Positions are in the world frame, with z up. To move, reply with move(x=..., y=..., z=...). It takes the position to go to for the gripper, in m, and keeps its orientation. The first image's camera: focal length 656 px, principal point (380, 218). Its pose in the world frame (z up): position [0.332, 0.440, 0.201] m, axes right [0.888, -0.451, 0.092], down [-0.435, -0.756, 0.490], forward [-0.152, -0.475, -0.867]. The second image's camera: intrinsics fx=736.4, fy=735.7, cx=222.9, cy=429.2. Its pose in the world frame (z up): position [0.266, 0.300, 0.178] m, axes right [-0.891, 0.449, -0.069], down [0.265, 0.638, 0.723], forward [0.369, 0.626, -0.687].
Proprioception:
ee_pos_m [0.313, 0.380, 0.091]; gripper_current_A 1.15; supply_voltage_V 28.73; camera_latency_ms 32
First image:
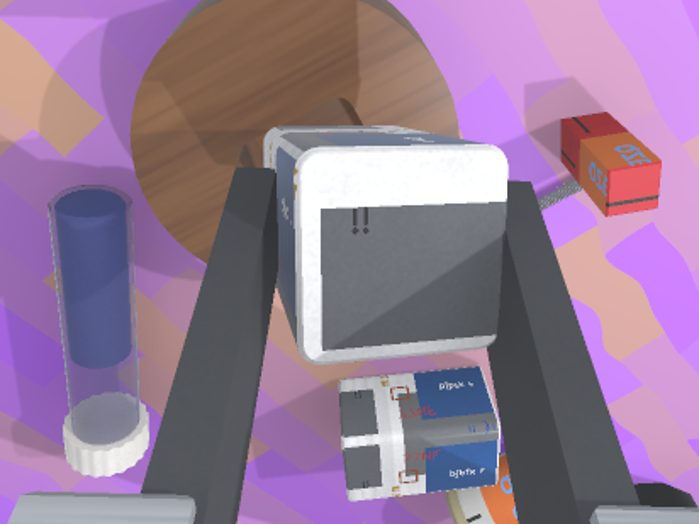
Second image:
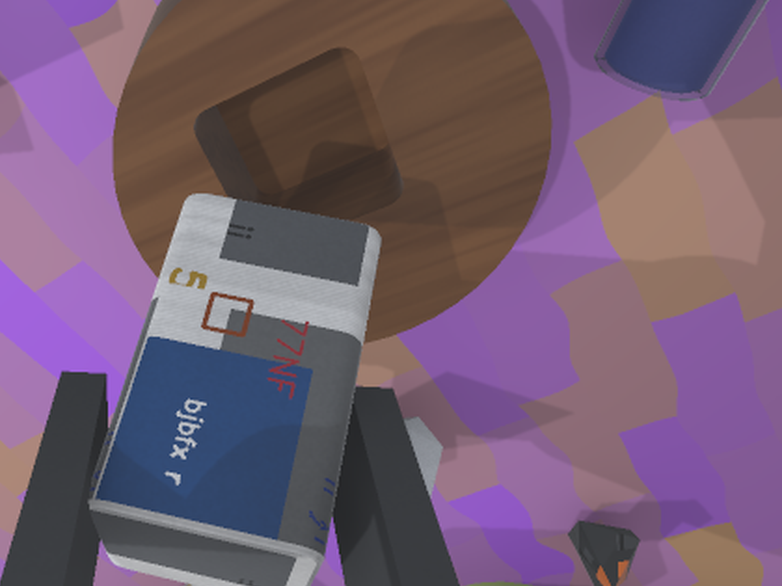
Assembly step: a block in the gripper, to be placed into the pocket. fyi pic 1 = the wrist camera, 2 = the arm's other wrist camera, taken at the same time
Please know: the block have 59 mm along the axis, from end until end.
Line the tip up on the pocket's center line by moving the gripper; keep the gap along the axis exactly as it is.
move(x=0.306, y=0.375, z=0.091)
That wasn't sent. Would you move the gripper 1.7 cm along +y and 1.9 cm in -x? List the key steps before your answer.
Now at [0.313, 0.380, 0.091]
Move by [-0.019, 0.017, 0.000]
x: 0.313 - 0.019 = 0.294
y: 0.380 + 0.017 = 0.397
z: 0.091 + 0.000 = 0.091
So: move(x=0.294, y=0.397, z=0.091)
